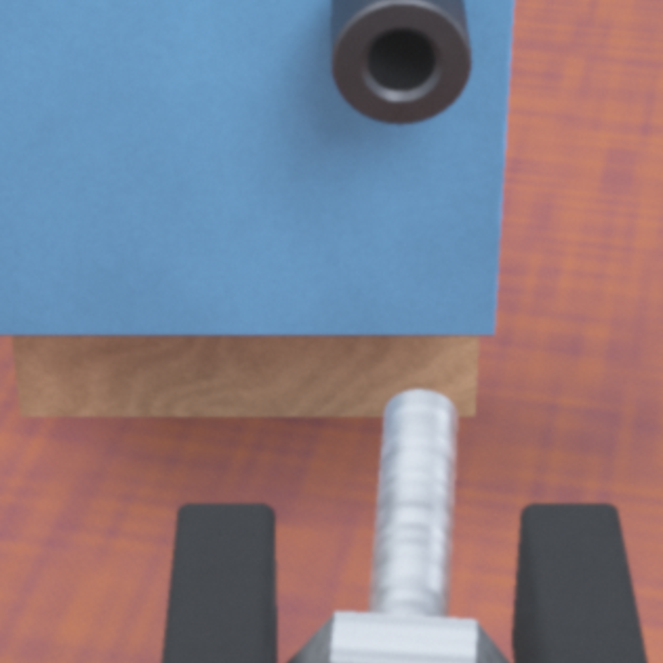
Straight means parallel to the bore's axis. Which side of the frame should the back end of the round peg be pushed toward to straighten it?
Right
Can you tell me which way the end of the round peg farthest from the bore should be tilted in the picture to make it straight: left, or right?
Right
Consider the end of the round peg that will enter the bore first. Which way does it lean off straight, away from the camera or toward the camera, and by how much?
Toward the camera, 7°
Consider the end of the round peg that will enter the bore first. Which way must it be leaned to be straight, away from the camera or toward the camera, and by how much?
Away from the camera, 7°
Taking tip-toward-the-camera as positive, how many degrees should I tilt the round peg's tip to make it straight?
-7 degrees
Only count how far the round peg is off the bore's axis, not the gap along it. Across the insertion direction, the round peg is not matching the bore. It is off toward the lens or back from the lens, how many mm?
Back from the lens, 18 mm.
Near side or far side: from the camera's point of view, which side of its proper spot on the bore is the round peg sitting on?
Far side
